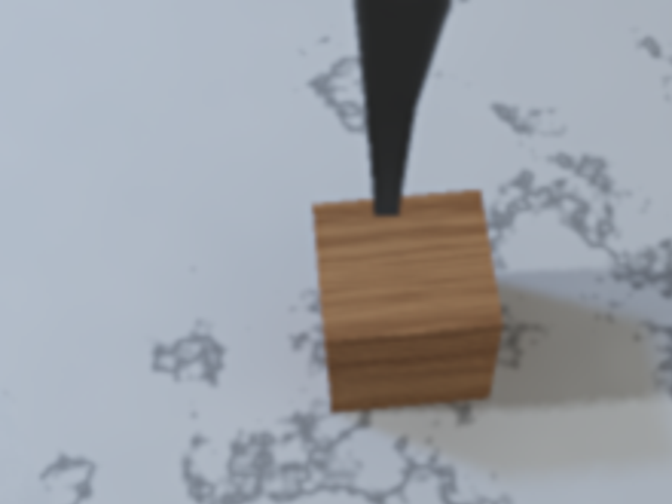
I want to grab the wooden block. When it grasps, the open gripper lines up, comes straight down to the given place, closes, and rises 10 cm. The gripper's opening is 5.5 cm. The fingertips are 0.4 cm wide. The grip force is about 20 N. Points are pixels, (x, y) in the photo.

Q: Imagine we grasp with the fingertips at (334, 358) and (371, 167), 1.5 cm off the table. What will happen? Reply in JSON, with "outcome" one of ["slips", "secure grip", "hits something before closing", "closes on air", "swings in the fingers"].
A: {"outcome": "hits something before closing"}
